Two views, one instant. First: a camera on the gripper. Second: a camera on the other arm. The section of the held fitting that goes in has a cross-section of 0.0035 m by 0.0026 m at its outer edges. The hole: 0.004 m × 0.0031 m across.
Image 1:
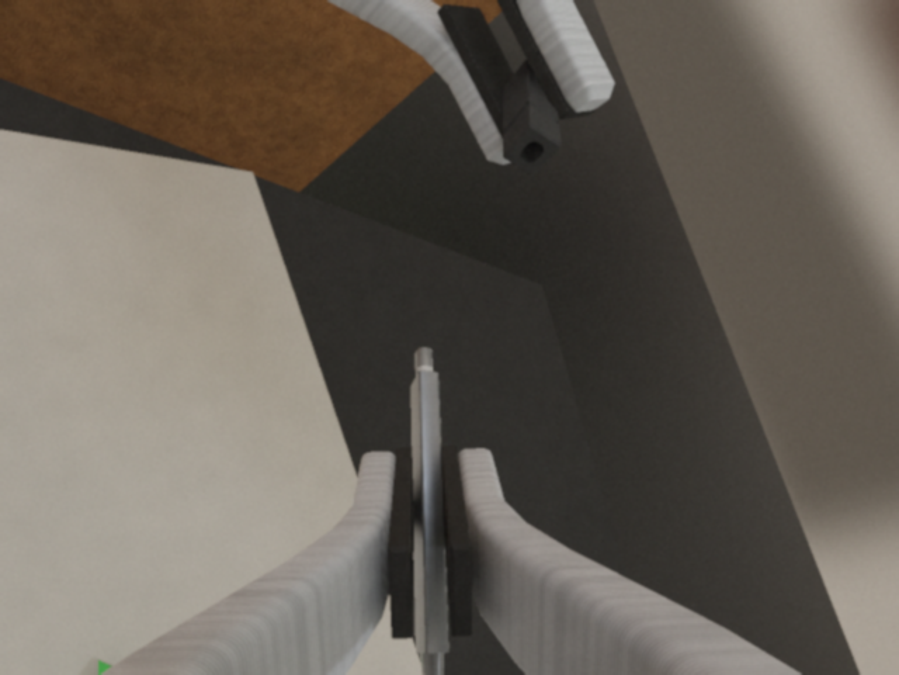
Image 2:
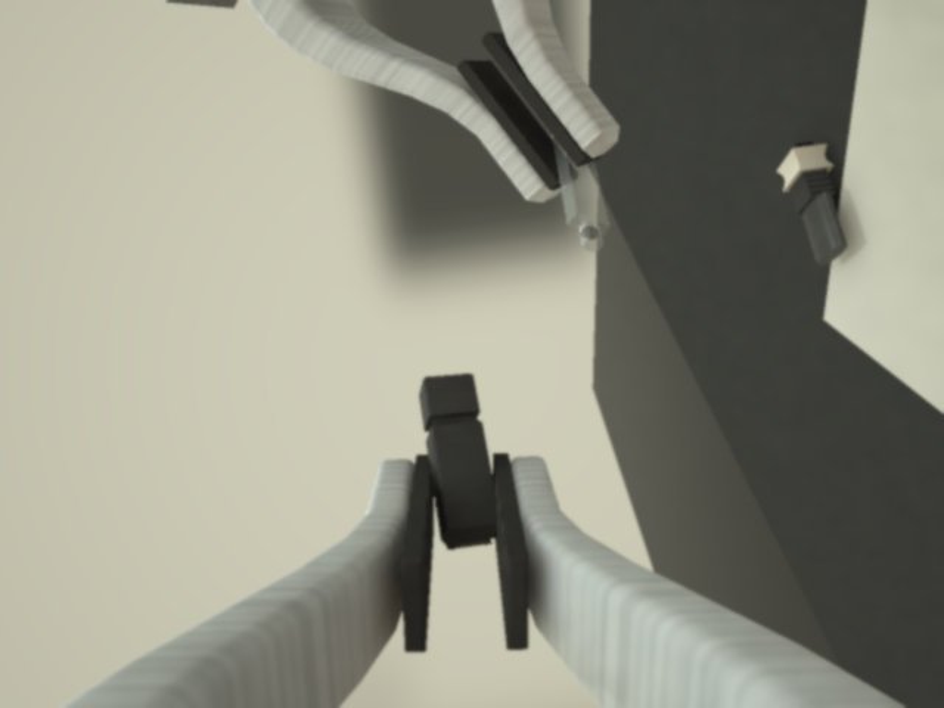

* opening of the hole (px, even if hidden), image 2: [445, 383]
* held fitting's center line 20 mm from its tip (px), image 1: [426, 467]
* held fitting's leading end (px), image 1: [423, 351]
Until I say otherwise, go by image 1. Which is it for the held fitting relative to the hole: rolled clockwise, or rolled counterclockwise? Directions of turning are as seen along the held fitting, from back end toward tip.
counterclockwise
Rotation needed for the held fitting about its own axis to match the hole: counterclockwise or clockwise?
clockwise
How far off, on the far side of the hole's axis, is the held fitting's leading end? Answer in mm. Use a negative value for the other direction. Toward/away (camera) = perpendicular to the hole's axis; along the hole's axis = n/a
24.1
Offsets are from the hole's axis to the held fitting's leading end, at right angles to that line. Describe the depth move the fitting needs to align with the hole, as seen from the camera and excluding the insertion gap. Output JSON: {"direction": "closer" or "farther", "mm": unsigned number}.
{"direction": "closer", "mm": 24.1}
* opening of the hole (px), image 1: [531, 152]
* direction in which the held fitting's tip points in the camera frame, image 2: [0.02, 0.77, -0.64]
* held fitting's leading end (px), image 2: [592, 245]
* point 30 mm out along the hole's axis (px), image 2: [417, 220]
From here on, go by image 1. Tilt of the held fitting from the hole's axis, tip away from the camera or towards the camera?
towards
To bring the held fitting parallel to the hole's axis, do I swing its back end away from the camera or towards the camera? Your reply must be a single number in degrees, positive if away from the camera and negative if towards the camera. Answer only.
-16.1
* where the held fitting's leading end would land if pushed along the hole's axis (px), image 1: [432, 260]
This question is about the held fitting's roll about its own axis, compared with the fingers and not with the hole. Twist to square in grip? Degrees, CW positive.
-13.0°
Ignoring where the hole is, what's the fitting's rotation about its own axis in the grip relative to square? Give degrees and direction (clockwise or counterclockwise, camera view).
13.0° clockwise
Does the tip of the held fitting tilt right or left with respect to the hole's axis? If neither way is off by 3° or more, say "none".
left
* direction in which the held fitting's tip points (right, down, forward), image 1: [-0.04, -0.91, 0.42]
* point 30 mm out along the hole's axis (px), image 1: [539, 278]
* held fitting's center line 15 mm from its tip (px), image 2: [581, 192]
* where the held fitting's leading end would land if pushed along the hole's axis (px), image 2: [628, 366]
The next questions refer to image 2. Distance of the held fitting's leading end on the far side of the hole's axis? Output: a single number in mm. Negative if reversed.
9.7
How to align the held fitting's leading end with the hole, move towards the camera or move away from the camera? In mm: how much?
9.7 mm towards
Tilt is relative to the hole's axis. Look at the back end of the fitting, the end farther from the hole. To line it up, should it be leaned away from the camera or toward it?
Toward it
